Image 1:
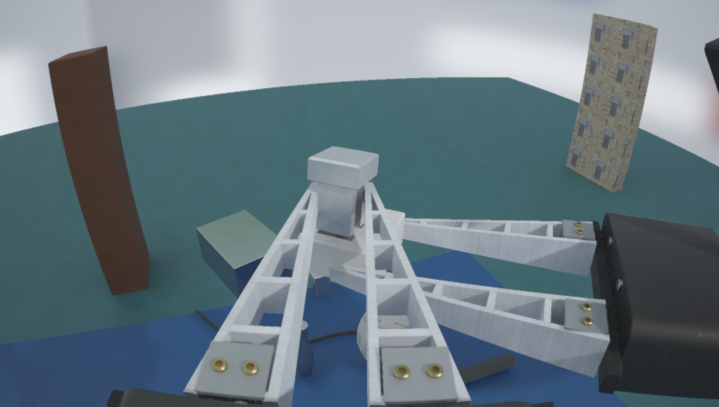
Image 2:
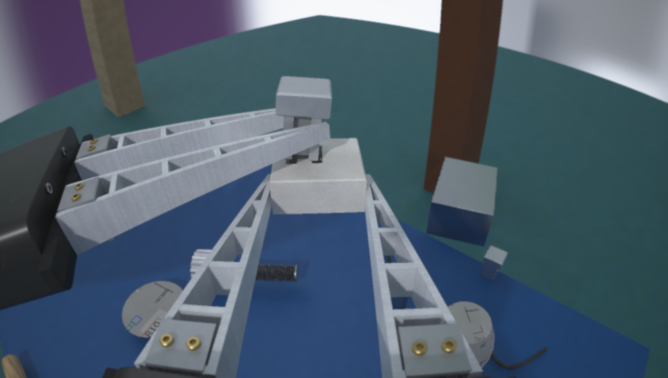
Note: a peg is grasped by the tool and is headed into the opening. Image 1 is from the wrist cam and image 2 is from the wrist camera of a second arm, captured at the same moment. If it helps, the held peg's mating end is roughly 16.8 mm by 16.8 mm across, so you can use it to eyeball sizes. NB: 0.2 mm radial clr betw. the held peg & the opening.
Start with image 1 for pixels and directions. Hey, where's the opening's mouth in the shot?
(341,227)
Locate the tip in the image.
(340,226)
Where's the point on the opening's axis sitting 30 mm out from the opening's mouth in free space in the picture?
(342,168)
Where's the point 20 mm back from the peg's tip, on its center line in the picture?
(342,186)
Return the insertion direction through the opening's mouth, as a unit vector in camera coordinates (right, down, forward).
[-0.04, 0.89, 0.45]
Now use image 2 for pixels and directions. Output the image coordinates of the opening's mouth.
(304,154)
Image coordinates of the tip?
(300,151)
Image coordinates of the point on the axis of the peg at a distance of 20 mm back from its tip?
(303,114)
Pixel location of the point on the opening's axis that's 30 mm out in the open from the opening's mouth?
(302,97)
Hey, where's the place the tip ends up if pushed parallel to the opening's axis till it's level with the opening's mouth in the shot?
(300,154)
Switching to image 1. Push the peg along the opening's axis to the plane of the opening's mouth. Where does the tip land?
(340,229)
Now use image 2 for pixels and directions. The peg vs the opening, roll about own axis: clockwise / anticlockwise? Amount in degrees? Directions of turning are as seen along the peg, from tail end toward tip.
1° clockwise
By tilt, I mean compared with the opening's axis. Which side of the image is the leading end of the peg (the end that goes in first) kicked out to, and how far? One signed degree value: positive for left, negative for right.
5°
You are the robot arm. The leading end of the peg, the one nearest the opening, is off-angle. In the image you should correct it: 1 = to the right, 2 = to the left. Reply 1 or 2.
1
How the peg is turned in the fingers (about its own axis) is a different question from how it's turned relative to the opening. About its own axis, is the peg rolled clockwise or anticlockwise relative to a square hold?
clockwise
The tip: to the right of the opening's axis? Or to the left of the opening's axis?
left
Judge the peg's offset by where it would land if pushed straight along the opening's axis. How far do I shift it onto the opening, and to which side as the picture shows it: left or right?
2 mm to the right
